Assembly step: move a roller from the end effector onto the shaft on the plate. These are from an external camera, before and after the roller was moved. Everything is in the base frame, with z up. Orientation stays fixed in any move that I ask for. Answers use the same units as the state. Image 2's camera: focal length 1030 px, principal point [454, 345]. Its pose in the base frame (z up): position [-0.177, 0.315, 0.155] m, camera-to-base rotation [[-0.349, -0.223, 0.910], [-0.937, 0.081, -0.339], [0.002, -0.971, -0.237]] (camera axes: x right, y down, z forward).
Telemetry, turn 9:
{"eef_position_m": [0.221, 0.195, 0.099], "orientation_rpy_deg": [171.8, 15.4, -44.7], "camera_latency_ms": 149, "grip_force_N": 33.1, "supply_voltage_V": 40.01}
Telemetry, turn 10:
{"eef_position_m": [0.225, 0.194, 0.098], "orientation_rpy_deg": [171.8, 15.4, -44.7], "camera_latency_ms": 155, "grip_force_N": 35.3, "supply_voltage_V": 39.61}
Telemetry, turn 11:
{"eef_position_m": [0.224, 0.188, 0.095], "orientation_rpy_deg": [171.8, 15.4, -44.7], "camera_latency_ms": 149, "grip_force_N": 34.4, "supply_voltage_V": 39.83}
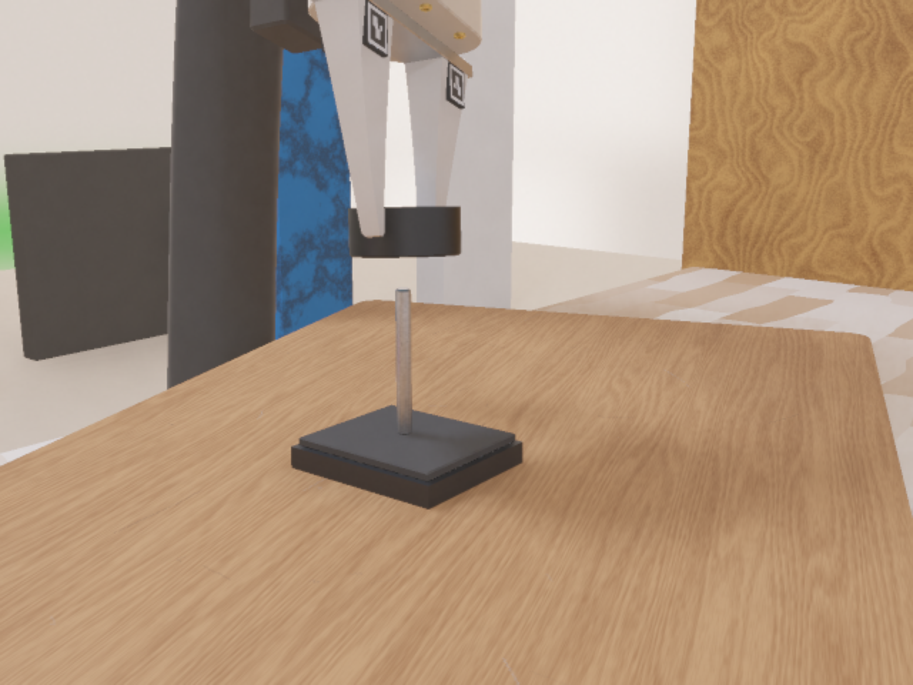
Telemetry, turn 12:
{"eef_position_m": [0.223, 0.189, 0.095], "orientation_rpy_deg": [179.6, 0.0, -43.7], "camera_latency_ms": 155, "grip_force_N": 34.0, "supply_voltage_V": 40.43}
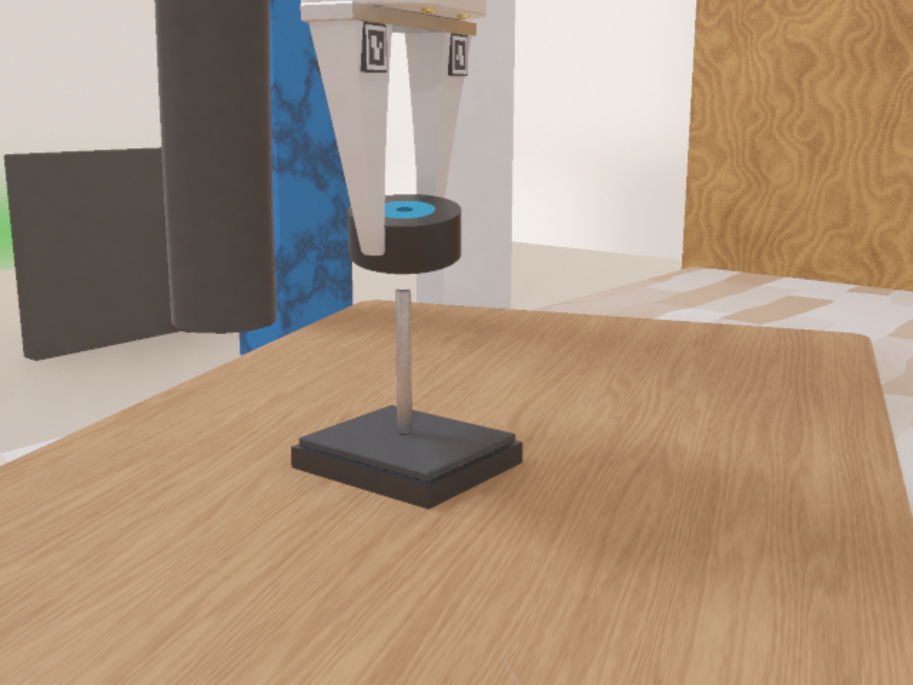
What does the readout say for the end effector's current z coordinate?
0.095

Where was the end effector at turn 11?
[0.224, 0.188, 0.095]
